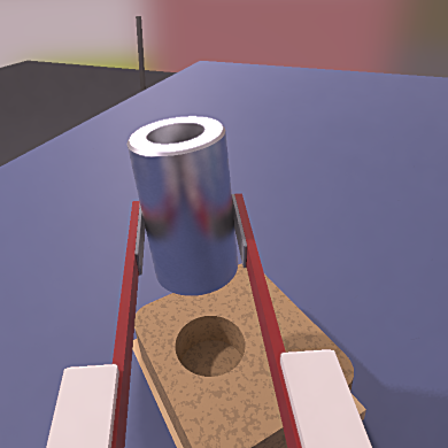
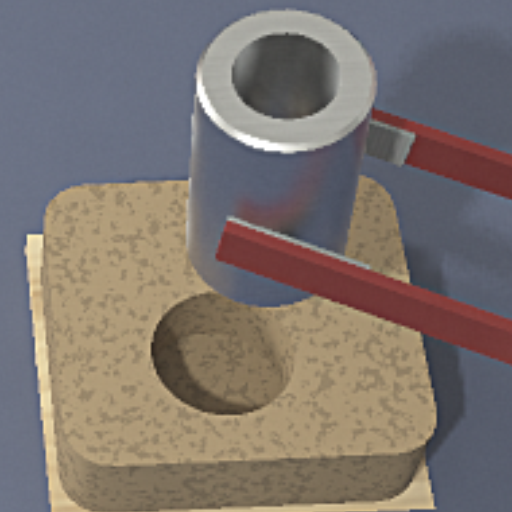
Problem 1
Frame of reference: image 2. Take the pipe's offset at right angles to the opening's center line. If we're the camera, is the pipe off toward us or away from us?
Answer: toward us
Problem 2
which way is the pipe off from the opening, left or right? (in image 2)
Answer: right
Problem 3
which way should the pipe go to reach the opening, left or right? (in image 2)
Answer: left
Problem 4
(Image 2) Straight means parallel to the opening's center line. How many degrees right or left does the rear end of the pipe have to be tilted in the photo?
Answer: 3.5° right.
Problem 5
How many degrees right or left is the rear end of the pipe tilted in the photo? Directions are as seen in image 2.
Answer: 3.5° left.
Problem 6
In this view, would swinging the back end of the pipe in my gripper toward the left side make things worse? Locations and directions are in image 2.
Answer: Yes
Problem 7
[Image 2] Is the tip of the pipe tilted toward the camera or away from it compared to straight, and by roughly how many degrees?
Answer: Away from the camera, 1.7°
